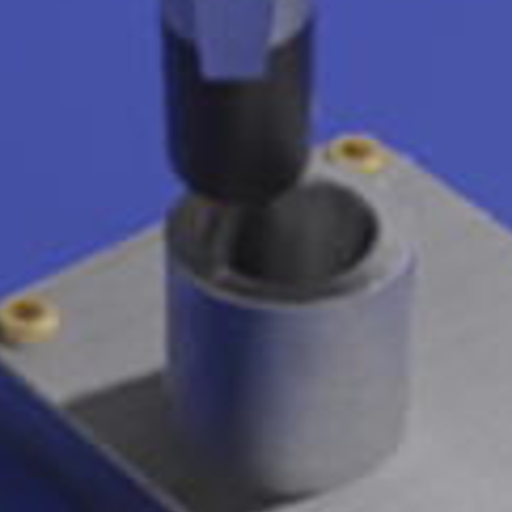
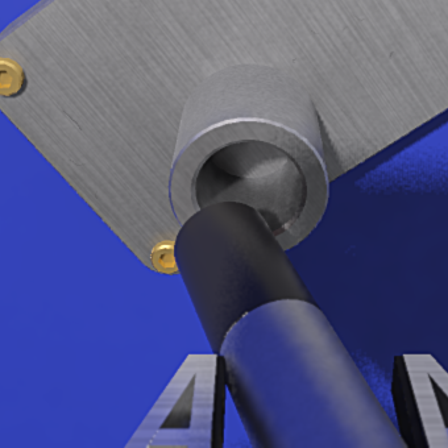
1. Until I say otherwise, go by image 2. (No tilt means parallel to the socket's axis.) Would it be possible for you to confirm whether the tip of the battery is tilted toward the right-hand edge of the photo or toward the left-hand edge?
It is tilted toward the left-hand edge.
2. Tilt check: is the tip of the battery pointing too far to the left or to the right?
left
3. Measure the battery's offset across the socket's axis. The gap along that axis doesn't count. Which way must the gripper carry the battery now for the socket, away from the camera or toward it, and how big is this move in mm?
Toward the camera, 4.8 mm.
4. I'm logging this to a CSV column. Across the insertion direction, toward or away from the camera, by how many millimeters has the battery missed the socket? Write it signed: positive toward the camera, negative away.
-4.8
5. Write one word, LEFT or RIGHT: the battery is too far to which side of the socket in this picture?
LEFT
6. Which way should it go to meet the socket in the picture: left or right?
Right
